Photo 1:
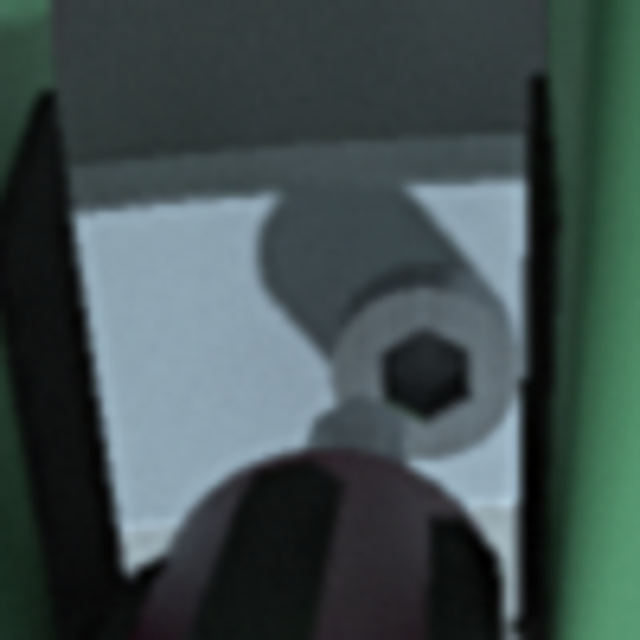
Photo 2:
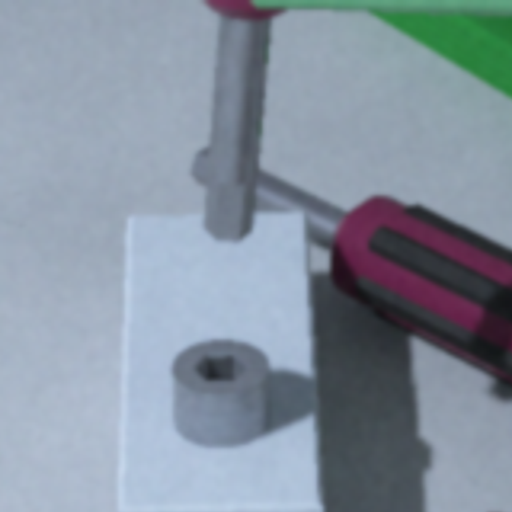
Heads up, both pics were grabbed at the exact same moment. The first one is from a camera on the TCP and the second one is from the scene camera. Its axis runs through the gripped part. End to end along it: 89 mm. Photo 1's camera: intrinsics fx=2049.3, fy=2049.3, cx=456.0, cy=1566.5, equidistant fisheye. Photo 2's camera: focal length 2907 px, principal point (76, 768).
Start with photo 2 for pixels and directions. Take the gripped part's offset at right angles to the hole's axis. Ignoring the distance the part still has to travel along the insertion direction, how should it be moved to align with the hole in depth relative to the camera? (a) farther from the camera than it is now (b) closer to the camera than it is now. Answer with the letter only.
b
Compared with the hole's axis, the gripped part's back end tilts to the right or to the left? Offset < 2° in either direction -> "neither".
right
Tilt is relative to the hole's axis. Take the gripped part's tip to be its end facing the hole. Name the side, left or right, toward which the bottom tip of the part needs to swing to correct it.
right
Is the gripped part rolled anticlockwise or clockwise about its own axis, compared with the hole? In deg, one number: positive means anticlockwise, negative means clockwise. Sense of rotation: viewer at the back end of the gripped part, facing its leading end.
-3
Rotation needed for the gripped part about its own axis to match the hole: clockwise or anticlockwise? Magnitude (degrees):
3° anticlockwise
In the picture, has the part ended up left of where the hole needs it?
No
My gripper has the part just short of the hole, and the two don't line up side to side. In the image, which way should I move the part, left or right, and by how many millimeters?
Left, 1.4 mm
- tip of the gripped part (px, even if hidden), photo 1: (360, 441)
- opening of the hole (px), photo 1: (424, 375)
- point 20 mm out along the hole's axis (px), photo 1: (420, 453)
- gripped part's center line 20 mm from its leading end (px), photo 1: (347, 514)
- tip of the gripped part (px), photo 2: (227, 231)
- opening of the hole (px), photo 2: (220, 366)
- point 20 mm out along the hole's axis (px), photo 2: (218, 250)
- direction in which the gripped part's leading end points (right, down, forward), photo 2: [-0.04, 0.74, 0.67]
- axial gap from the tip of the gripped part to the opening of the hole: 0.0207 m
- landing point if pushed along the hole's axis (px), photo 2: (230, 351)
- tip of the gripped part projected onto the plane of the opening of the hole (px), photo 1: (372, 361)
